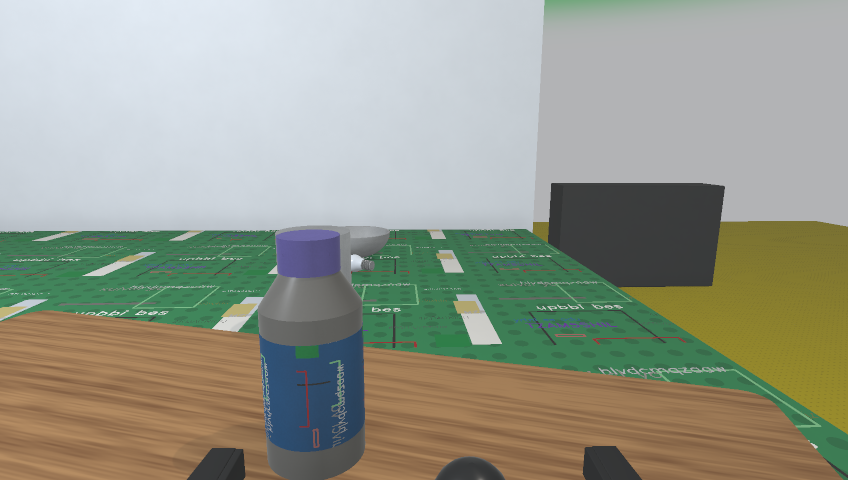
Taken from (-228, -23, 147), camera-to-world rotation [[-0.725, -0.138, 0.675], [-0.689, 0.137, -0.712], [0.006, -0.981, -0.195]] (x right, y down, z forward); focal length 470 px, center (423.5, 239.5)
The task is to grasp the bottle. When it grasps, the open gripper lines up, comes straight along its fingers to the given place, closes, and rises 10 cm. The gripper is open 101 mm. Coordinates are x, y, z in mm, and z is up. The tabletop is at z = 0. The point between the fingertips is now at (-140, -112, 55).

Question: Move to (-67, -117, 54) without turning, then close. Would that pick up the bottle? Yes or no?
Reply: No
